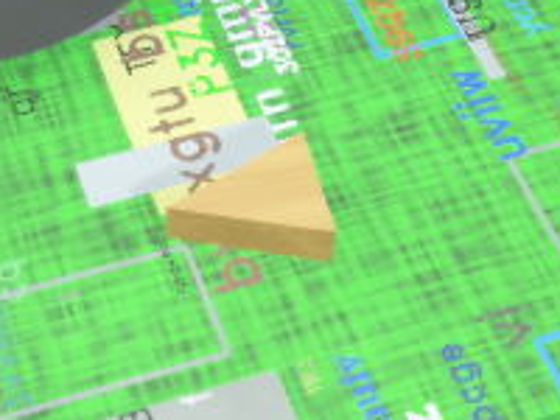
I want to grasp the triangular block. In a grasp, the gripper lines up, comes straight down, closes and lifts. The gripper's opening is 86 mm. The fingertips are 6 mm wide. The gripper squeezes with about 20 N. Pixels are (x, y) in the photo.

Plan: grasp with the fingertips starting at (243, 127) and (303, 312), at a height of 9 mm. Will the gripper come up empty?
No
